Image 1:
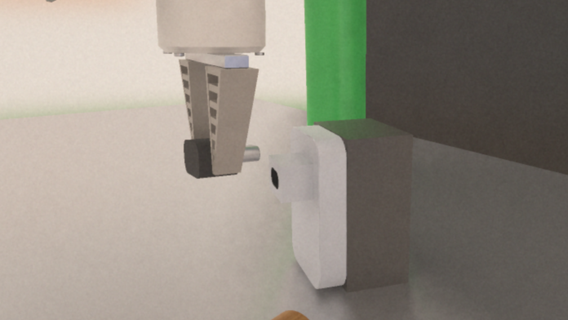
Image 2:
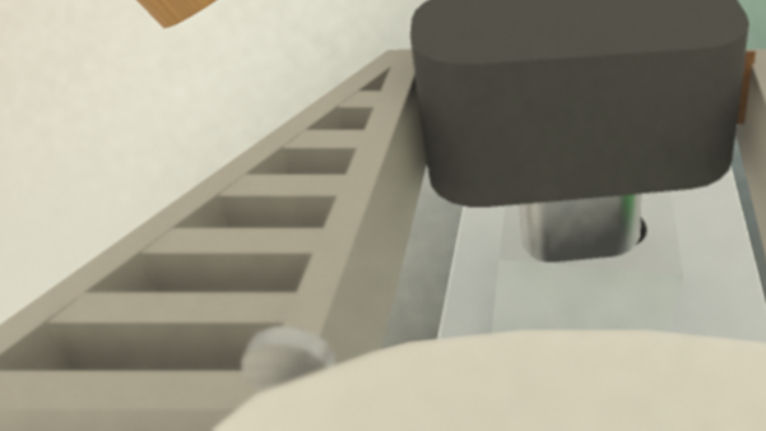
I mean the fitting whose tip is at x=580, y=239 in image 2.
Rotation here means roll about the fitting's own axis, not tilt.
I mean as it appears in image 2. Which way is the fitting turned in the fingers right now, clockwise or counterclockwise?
Counterclockwise

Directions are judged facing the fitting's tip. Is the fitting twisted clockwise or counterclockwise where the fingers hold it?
Clockwise

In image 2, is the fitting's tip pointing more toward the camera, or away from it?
Away

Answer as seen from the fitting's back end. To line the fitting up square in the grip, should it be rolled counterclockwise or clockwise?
Clockwise
